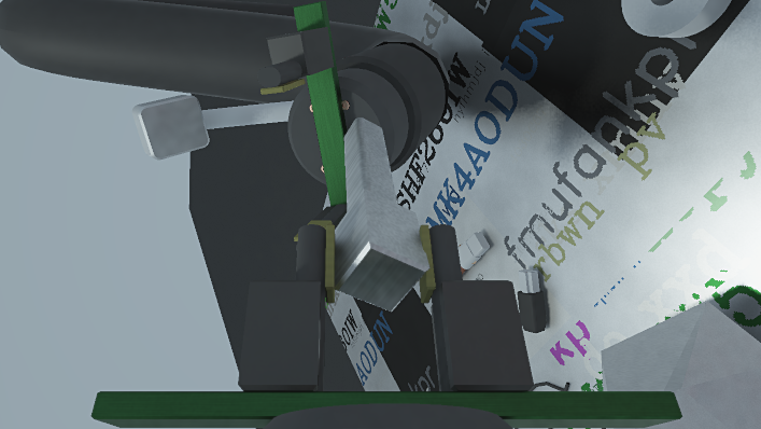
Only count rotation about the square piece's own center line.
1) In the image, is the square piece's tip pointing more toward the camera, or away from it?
away
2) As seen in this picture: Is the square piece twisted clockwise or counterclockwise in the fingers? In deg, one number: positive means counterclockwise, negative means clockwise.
-29
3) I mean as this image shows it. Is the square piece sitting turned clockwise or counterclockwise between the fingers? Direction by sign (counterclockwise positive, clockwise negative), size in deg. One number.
-29
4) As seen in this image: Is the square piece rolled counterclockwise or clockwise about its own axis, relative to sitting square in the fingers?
clockwise
